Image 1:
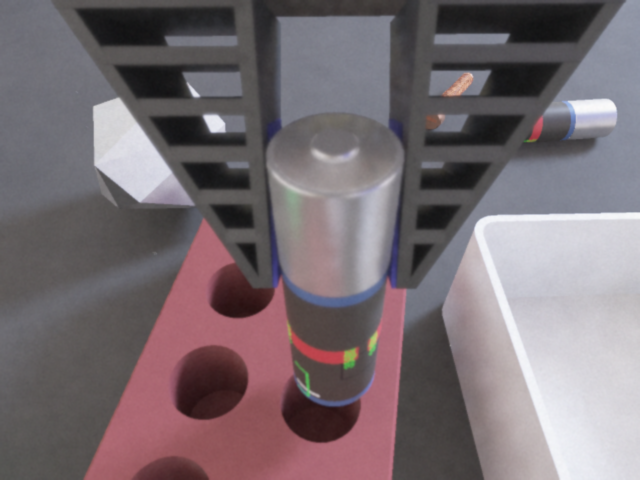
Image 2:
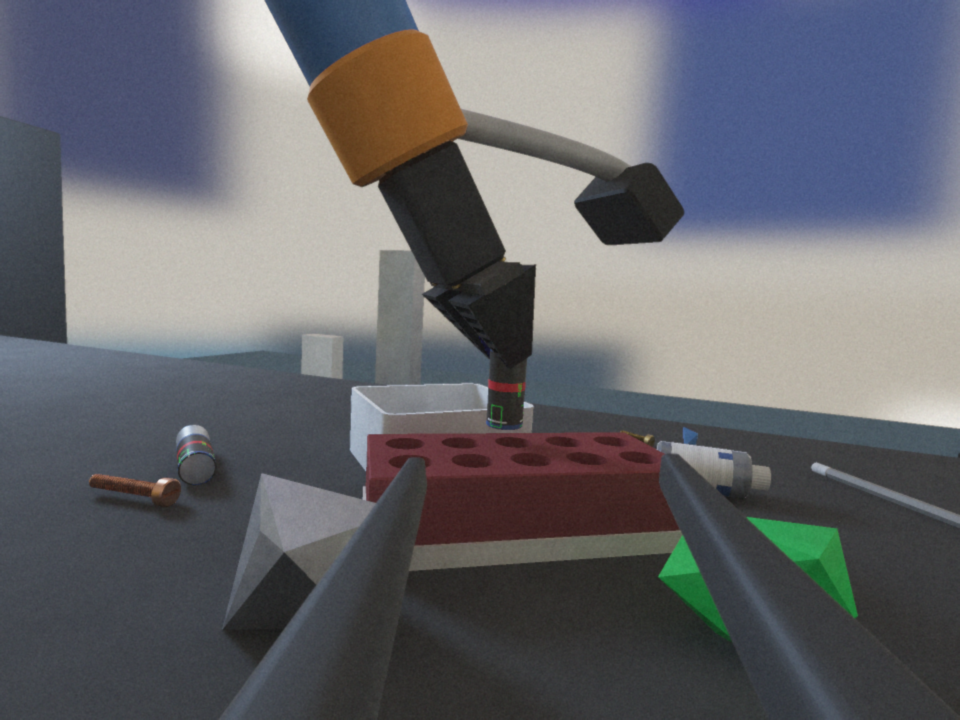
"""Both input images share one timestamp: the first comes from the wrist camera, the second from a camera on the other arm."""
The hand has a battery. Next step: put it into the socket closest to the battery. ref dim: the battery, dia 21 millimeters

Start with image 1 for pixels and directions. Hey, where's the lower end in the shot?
[333, 367]

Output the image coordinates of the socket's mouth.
[320, 401]

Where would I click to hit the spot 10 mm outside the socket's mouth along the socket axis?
[321, 385]

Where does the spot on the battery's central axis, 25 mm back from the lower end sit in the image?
[334, 313]

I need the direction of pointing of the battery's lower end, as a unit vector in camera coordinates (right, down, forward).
[0.02, 0.67, 0.74]

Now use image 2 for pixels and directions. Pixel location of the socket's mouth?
[513, 442]

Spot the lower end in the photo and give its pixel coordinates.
[504, 424]

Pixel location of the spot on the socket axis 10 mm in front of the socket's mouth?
[514, 425]

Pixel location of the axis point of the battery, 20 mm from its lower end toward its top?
[506, 391]

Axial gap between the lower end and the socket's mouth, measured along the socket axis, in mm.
9.7 mm

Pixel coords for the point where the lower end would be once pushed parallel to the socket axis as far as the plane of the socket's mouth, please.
[503, 441]

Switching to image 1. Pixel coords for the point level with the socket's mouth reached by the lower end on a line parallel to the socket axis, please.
[332, 383]

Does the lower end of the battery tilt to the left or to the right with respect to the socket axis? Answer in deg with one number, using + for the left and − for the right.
-3

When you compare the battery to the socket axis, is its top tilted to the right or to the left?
left

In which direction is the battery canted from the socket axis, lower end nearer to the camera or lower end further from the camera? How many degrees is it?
nearer, 1 deg

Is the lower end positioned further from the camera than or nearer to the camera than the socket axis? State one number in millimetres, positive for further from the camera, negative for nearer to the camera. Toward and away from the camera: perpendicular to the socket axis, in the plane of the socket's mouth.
+5.4

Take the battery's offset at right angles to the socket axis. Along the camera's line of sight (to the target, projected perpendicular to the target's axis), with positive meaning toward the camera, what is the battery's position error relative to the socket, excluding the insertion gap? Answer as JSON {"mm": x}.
{"mm": -5.4}

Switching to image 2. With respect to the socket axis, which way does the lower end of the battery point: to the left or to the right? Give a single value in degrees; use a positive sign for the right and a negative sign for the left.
0
